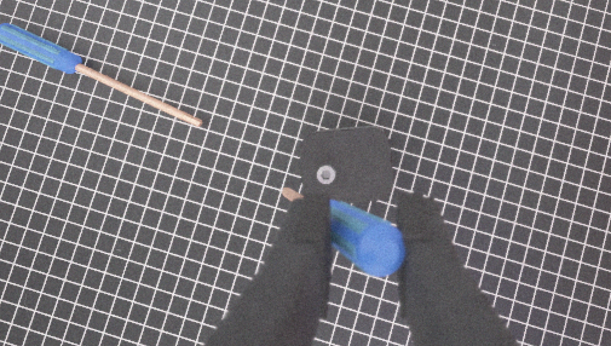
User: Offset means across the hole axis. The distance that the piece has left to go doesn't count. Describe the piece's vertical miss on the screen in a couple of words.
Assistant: Too far down
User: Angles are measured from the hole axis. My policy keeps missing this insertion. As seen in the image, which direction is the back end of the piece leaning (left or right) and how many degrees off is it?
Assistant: Right, 20 degrees
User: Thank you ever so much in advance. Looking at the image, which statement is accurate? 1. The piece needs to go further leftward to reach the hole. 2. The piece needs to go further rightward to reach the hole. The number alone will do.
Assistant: 2
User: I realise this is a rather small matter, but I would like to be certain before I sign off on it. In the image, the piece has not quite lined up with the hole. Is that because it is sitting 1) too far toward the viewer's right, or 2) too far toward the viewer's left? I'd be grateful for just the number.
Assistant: 2
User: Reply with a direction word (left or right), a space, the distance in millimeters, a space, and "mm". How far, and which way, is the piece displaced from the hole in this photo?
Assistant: left 18.3 mm
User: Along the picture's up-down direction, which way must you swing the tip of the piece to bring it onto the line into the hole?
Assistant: Upward
